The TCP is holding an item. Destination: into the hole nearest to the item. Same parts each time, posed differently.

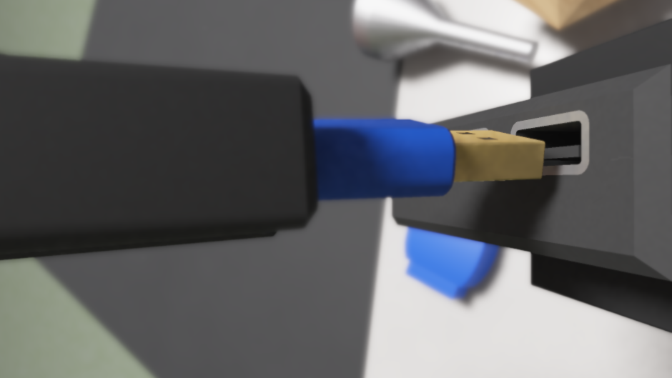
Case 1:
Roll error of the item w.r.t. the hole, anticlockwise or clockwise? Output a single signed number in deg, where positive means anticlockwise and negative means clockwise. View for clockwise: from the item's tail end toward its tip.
-12

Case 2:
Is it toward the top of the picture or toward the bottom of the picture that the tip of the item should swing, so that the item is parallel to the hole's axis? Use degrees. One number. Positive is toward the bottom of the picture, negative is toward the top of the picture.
2

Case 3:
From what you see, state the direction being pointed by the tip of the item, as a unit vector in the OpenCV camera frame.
[0.98, -0.03, 0.21]

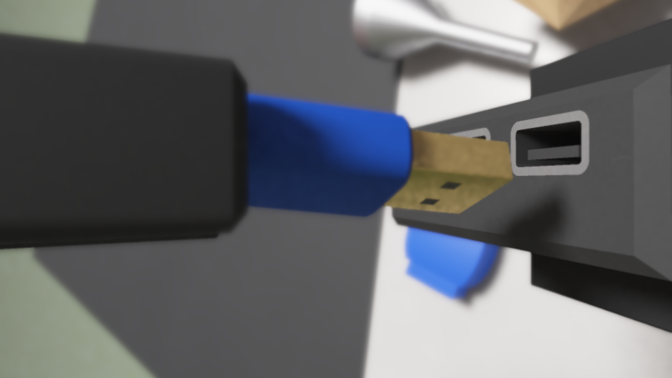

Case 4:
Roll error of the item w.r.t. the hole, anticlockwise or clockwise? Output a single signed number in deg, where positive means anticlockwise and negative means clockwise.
21

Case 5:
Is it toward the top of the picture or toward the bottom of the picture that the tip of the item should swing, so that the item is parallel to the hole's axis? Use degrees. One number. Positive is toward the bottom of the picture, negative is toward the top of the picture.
-5

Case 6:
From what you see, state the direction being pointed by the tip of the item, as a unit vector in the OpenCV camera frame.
[0.97, 0.10, 0.22]

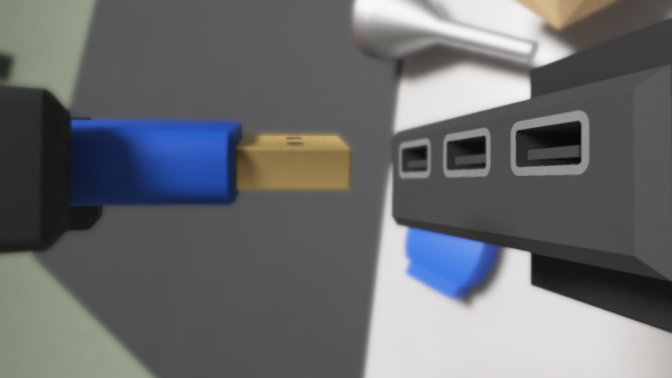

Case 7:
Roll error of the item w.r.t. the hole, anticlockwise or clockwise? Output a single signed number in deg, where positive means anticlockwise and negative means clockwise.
-11

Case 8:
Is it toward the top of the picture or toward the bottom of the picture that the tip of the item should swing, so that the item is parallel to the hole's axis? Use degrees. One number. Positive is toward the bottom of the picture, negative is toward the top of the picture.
1

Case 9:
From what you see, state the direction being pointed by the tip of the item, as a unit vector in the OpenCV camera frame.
[1.00, 0.00, 0.07]

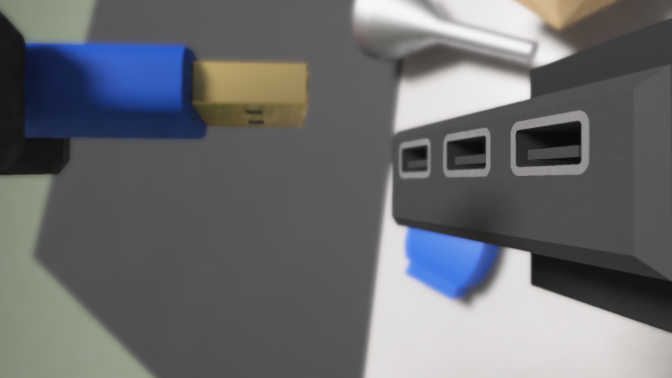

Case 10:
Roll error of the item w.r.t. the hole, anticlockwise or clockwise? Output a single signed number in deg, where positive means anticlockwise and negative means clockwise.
5

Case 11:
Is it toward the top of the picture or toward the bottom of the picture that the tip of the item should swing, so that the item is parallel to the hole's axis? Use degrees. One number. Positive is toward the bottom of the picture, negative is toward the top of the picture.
1

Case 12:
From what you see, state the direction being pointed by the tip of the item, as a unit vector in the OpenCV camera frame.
[1.00, 0.01, 0.06]

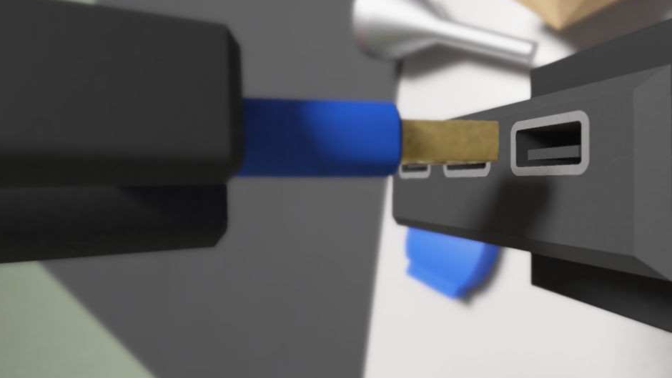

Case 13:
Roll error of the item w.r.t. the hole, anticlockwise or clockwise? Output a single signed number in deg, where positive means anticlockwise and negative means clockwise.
0

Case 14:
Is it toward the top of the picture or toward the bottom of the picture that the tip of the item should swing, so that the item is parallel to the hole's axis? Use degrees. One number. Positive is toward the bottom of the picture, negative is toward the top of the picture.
0

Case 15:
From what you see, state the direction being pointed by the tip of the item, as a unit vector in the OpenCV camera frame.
[0.97, 0.00, 0.23]

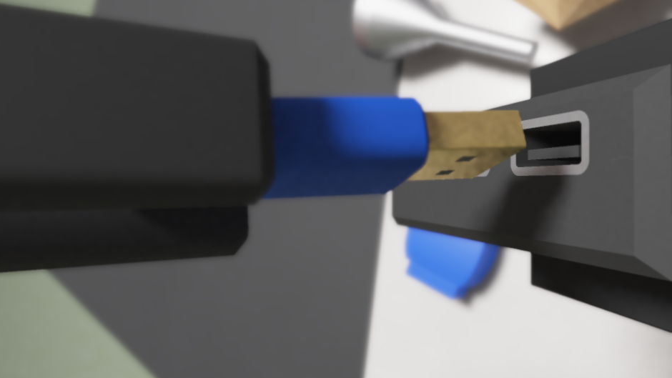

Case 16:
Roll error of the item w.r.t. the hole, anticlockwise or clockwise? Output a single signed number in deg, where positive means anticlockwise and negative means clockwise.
16

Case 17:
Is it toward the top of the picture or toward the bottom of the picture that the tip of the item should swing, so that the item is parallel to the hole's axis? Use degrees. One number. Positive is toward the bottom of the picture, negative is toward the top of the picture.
2

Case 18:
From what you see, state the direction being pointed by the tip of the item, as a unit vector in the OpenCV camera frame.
[0.97, -0.03, 0.23]

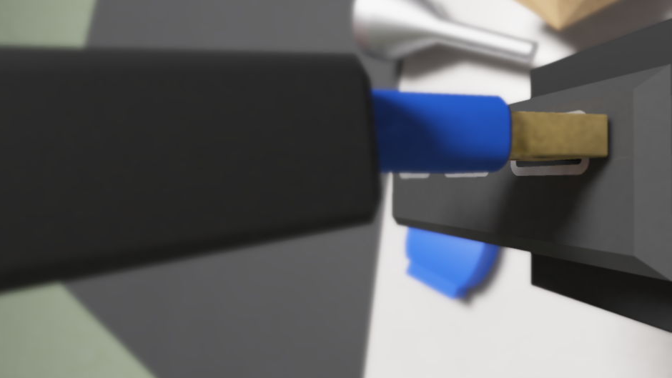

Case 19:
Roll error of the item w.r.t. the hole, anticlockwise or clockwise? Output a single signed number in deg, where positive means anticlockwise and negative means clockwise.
0

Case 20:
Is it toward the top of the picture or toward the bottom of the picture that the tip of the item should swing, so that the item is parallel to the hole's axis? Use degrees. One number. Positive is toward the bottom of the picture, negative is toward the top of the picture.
0

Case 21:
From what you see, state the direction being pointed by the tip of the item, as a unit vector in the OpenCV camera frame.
[0.98, 0.01, 0.19]

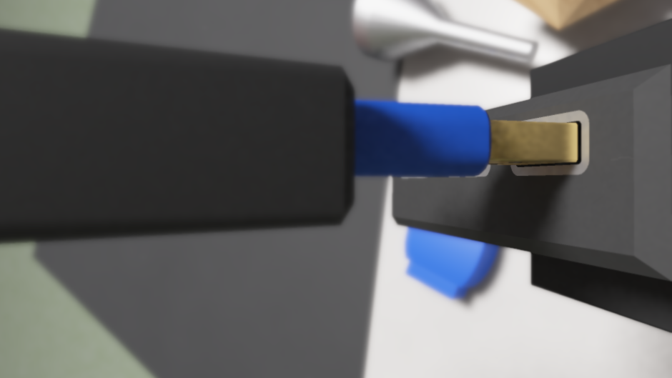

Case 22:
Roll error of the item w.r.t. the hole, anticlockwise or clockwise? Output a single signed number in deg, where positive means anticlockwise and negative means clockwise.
0

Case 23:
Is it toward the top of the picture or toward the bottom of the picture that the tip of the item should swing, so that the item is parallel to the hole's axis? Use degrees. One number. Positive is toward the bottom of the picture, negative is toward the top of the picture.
0

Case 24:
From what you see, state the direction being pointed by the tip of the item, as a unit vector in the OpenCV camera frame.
[0.97, 0.01, 0.23]
